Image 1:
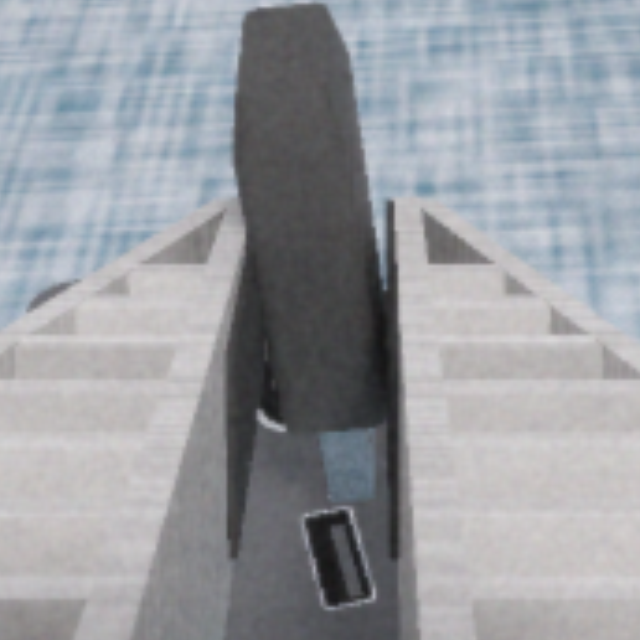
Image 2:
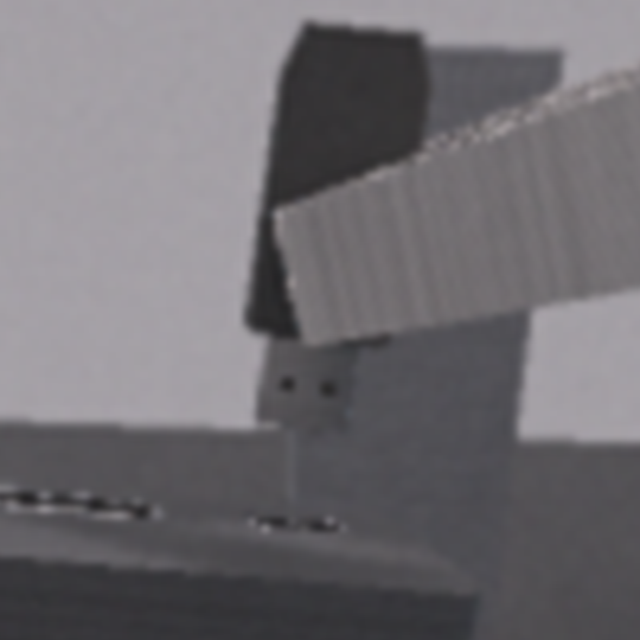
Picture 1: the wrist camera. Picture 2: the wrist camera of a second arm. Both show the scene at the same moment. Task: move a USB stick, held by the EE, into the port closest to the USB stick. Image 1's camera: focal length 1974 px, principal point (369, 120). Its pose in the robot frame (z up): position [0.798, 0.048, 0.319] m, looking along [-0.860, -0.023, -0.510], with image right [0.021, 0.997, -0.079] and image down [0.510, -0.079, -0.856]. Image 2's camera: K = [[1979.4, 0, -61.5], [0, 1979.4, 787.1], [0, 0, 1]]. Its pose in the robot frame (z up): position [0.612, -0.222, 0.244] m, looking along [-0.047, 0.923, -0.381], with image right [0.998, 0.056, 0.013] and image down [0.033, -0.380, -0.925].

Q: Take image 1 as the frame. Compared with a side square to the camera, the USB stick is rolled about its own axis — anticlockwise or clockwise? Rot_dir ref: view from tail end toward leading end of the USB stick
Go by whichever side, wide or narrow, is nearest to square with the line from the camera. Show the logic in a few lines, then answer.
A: Across its leading end, its midline runs from (330, 460) to (374, 457)
Square to the camera, that would run from (330, 462) to (374, 455)
So it's rolled about 7° clockwise
So: clockwise

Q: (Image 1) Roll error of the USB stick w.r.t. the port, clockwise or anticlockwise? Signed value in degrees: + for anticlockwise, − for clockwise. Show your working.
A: Across its leading end, its midline runs from (330, 460) to (374, 457)
Matched to the port, that would run from (330, 464) to (374, 453)
So it's rolled about 13° clockwise
So: -13

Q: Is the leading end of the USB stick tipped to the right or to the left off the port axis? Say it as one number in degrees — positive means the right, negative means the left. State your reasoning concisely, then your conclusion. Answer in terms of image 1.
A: Leading end at (352, 458)
30 mm back along its center line: (312, 223)
If it were straight, that would be at (332, 230)
The difference has a component of 19.1 px to the left
At about 10.95 px/mm, that's 19.1 / 10.95 = 1.7 mm
Its tail end leans asin(1.7 / 30) = 3° that way, so its leading end points to the right
So: 3

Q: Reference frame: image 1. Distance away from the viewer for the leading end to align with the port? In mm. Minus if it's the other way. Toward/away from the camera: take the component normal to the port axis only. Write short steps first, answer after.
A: Image 1: leading end at (352, 458), port at (337, 557)
Image 2: leading end at (299, 425), port at (296, 524)
Let g be the gap along the axis, d the offset away from image 1's camera, and s the offset to the right in image 1
s ≈ 2.4 mm
In image 1 it looks 9.4 mm out along the axis: 0.65 g + 0.76 d - 0.01 s = 9.4
In image 2 it looks 12.8 mm out along the axis: 0.98 g - 0.04 d + 0.21 s = 12.8
Solving: g = 12.6 mm, d = 1.6 mm
So: -1.6

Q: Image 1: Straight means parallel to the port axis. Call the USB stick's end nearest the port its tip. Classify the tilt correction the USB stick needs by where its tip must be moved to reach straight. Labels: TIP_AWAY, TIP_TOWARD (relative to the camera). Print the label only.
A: TIP_AWAY

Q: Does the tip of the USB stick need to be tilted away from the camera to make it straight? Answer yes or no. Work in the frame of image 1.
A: yes

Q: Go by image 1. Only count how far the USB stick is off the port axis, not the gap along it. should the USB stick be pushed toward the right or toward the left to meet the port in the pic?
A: toward the left
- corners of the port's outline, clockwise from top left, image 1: (302, 518), (347, 508), (373, 598), (326, 608)
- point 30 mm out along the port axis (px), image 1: (316, 345)
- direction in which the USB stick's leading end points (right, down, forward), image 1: [0.12, 0.82, 0.57]
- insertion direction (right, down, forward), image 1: [0.06, 0.80, 0.60]
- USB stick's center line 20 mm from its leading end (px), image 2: (324, 271)
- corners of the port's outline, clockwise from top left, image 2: (246, 516), (334, 524), (346, 533), (257, 525)
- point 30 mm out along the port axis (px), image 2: (340, 295)
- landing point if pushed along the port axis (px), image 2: (281, 519)
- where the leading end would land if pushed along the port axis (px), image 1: (359, 543)

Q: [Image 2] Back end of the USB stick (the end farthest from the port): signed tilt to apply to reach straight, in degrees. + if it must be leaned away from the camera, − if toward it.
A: 4°

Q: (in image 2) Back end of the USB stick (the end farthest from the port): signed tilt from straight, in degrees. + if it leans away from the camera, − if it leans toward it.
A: -4°
